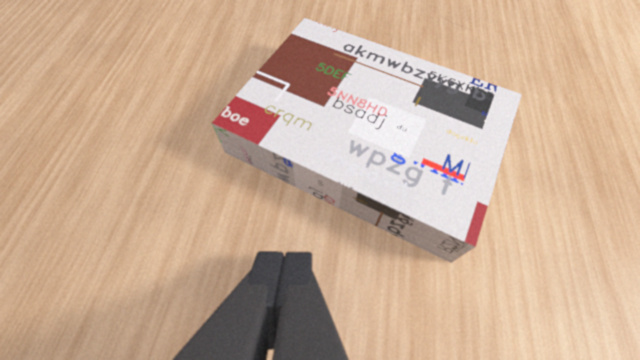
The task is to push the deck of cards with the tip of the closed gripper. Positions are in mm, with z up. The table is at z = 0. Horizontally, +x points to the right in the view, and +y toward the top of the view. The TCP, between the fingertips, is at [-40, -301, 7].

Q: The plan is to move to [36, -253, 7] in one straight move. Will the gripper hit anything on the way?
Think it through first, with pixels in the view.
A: Path of the gripper's tip: [285, 270] to [484, 146]
Height above the table: 7 mm to 7 mm
After 27 mm, a finger hits the deck of cards at [378, 210].
Answer: Yes.
